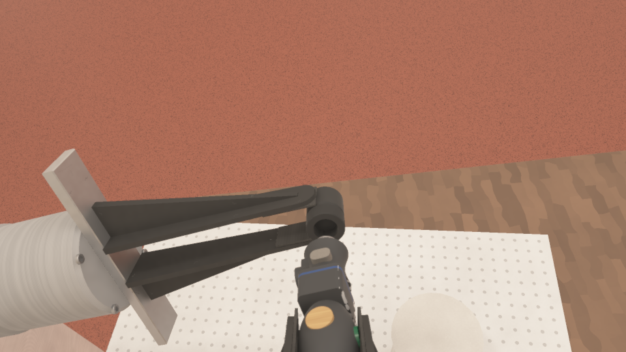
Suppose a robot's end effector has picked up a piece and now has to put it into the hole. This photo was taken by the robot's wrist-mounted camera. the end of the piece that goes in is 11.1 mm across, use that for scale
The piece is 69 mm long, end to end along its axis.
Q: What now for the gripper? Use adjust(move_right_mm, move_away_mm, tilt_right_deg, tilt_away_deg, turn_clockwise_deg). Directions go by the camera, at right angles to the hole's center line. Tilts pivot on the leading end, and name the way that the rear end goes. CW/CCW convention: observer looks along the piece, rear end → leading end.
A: adjust(0.0, 0.0, 0, 0, 0)

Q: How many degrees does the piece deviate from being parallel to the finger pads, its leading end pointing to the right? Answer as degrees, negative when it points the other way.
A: 0
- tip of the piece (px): (326, 245)
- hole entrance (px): (325, 229)
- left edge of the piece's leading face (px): (313, 245)
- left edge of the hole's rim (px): (313, 229)
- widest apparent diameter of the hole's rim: 25 px
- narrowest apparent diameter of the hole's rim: 20 px
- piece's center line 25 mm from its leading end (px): (327, 286)
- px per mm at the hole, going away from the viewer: 1.8
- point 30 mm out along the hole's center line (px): (326, 274)
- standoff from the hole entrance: 11.6 mm
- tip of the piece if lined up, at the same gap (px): (326, 245)
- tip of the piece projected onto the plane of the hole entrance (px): (325, 229)
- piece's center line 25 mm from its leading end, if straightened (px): (327, 286)
